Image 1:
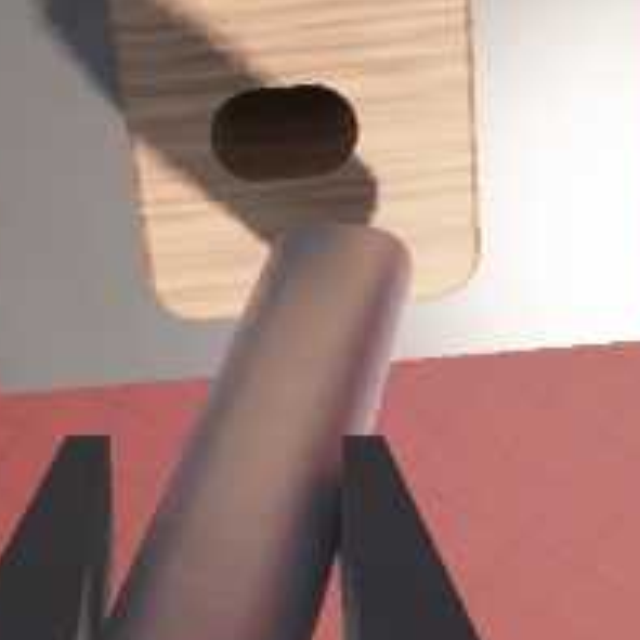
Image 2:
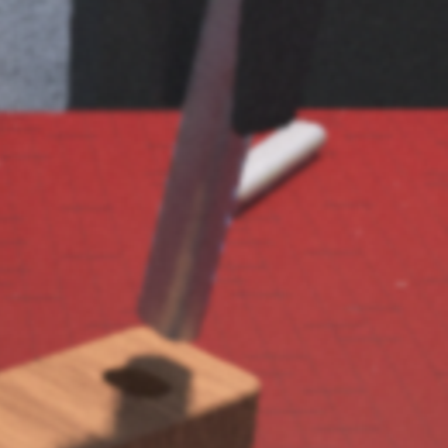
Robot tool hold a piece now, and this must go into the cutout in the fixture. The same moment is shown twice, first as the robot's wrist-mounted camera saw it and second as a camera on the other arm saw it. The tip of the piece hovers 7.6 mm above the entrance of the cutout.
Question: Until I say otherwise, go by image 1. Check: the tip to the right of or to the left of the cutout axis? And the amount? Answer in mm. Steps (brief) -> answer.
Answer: Tip at (341, 267), cutout at (284, 133)
Gap along the axis ≈ 7.6 mm
Pushed straight in, it lands at (338, 237)
Its miss has a component of 46.9 px right
Scale that way ≈ 9.66 px/mm
Offset = 46.9 / 9.66 = 4.9 mm
Answer: Right, 4.9 mm
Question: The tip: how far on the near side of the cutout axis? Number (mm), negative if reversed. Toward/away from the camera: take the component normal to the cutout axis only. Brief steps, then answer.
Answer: Image 1: tip at (341, 267), cutout at (284, 133)
Image 2: tip at (167, 322), cutout at (136, 382)
Let g be the gap along the axis, d the offset away from image 1's camera, and s the offset to the right in image 1
s ≈ 4.9 mm
In image 1 it looks 13.6 mm out along the axis: 0.35 g + 0.94 d - 0.04 s = 13.6
In image 2 it looks 11.9 mm out along the axis: 0.9 g + 0.3 d + 0.32 s = 11.9
Solving: g = 7.5 mm, d = 11.9 mm
Answer: -11.9
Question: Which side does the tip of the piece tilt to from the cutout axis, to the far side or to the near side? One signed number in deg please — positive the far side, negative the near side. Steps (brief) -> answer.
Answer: If it were straight, the piece would be seen about 25° from end-on
It's seen about 27° from end-on
Its back end leans 27 - 25 = 2° to the far side, so its tip points to the near side
Answer: -2
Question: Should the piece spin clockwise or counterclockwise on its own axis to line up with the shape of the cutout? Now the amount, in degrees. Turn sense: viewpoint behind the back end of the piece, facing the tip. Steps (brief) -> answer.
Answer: Across its tip, its midline runs from (269, 261) to (413, 273)
Matched to the cutout, that would run from (270, 267) to (413, 267)
So it's rolled about 6° clockwise
Answer: Counterclockwise, 6°
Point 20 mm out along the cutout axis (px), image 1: (287, 210)
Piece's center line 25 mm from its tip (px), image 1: (297, 388)
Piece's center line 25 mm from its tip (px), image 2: (196, 207)
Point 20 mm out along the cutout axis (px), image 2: (142, 284)
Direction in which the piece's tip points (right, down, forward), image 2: [-0.13, 0.75, 0.65]
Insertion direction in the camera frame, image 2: [0.00, 0.85, 0.53]
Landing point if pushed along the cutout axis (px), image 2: (165, 357)
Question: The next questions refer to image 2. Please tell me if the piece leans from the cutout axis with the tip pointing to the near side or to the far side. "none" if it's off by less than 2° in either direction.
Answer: Far side
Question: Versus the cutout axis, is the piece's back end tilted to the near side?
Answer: Yes
